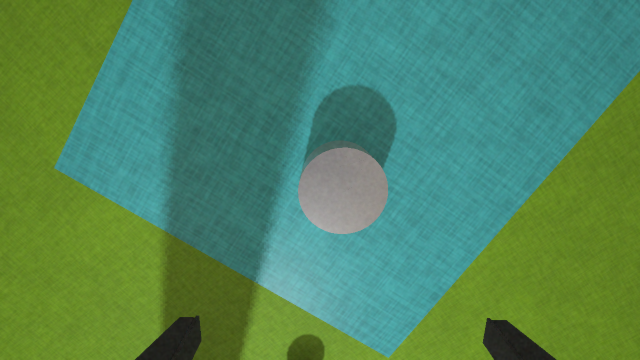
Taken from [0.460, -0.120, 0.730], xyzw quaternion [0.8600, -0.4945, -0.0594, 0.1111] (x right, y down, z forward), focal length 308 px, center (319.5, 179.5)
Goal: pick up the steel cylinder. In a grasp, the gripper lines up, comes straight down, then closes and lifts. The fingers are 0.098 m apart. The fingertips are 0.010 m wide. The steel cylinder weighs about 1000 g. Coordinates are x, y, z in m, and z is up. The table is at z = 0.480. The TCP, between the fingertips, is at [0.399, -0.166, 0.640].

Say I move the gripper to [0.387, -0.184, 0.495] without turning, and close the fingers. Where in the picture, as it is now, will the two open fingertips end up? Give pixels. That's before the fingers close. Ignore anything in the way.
[280, 219] and [399, 221]

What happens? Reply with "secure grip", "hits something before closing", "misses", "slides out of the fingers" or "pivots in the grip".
slides out of the fingers
